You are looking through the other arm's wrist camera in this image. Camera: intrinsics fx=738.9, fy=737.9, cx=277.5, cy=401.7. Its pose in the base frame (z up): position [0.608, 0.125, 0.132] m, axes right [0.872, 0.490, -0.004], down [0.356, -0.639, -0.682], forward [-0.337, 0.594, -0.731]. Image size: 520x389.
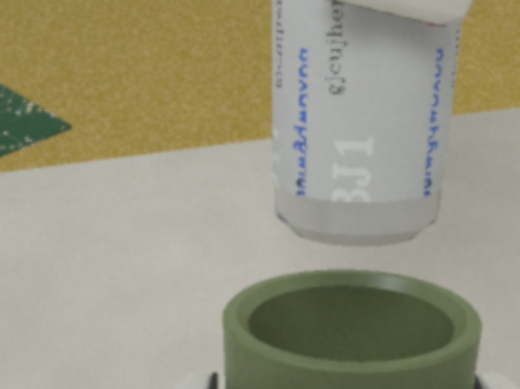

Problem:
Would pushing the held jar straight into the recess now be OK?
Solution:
Yes. It's lined up and straight, so slide it straight in.
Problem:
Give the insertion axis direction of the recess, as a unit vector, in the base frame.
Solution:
[0.14, -0.26, -0.95]
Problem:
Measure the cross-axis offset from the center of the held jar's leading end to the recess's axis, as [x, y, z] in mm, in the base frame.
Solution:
[0.0, 0.0, 0.0]
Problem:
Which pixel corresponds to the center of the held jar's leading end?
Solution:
[355, 226]
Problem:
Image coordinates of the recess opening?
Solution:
[350, 311]
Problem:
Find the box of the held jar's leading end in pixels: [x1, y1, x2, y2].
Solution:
[289, 209, 421, 246]
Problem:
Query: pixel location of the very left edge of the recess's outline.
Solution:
[248, 307]
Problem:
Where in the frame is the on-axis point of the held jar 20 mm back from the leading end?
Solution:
[364, 54]
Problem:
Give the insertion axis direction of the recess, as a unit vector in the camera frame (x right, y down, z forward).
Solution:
[0.00, 0.87, 0.49]
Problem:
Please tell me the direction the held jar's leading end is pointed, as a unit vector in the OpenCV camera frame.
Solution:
[0.00, 0.87, 0.49]
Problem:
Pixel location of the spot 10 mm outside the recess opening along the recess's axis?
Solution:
[354, 239]
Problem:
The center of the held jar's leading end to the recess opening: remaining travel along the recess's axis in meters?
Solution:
0.0117 m
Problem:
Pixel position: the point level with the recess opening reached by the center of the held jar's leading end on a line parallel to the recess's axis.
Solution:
[350, 311]
